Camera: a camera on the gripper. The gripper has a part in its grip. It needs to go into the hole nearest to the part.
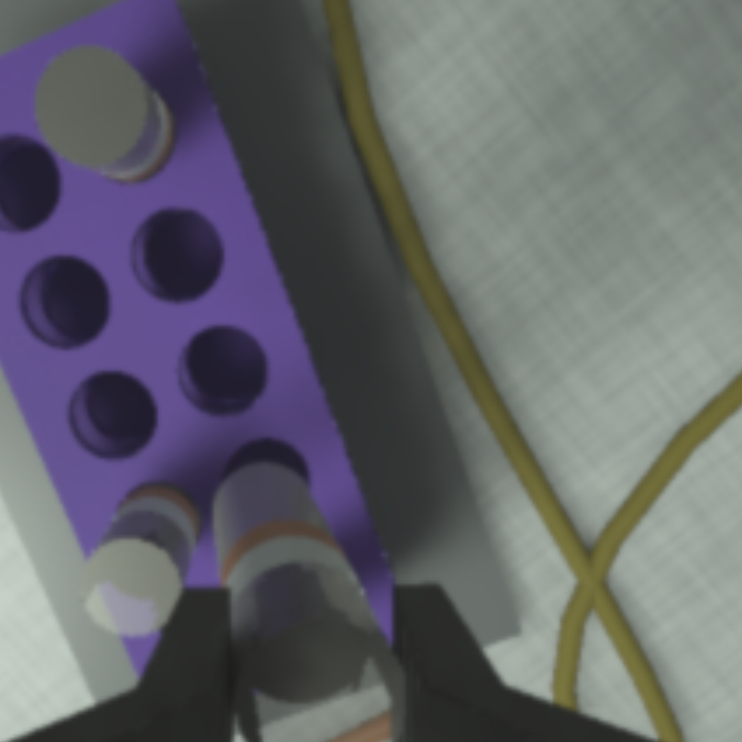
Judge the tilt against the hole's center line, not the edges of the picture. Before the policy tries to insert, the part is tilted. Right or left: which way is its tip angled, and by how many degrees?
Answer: Left, 4.5 degrees

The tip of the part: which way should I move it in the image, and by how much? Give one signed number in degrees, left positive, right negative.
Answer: -4.5°

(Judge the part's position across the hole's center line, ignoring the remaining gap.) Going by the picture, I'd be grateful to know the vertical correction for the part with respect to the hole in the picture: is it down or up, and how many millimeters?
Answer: Down, 4 mm
